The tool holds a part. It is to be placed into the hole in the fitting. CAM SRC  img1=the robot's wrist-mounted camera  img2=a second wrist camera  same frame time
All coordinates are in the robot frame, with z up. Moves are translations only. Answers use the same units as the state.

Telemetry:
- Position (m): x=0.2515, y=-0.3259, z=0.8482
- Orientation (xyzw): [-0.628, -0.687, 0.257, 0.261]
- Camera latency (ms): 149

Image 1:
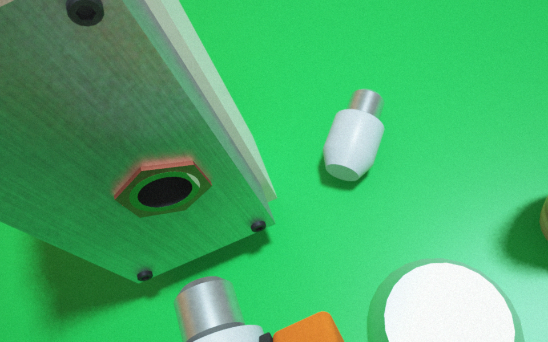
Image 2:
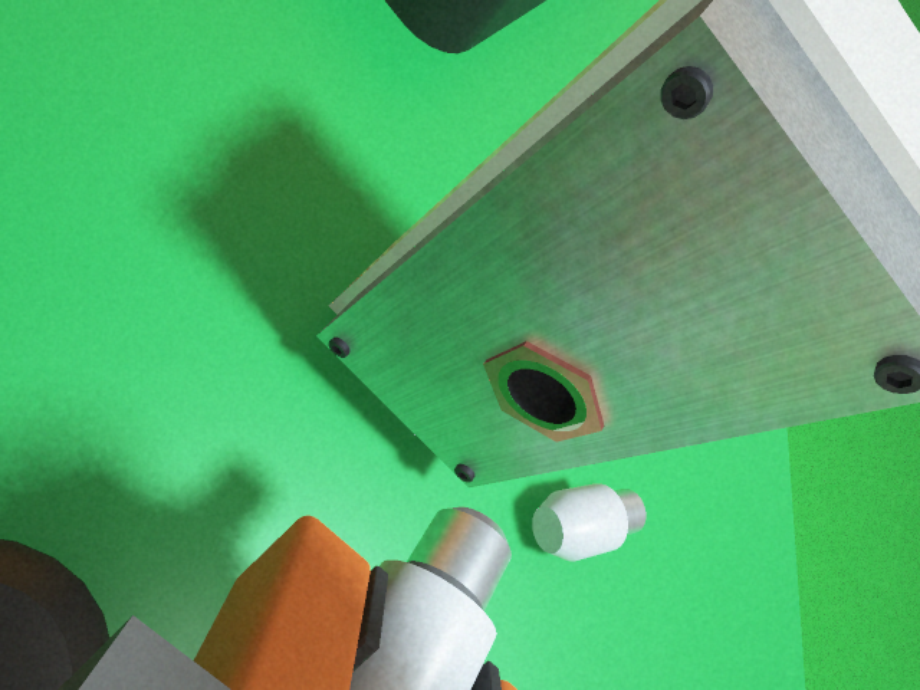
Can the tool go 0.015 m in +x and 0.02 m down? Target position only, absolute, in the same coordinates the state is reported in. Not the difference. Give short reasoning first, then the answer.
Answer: Now at x=0.2515, y=-0.3259, z=0.8482
Move by x=0.0150, y=0.0000, z=-0.0200
x: 0.2515 + 0.0150 = 0.2665
y: -0.3259 + 0.0000 = -0.3259
z: 0.8482 - 0.0200 = 0.8282
Final answer: x=0.2665, y=-0.3259, z=0.8282
